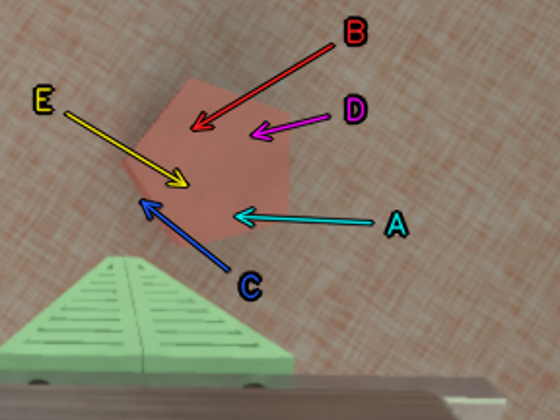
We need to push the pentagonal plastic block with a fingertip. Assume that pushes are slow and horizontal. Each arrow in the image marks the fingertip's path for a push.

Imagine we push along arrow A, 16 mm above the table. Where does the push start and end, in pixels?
From (371, 222) to (236, 216)

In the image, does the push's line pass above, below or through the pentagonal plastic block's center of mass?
Below it

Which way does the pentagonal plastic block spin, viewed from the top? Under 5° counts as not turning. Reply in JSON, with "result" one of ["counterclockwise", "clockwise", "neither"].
{"result": "clockwise"}
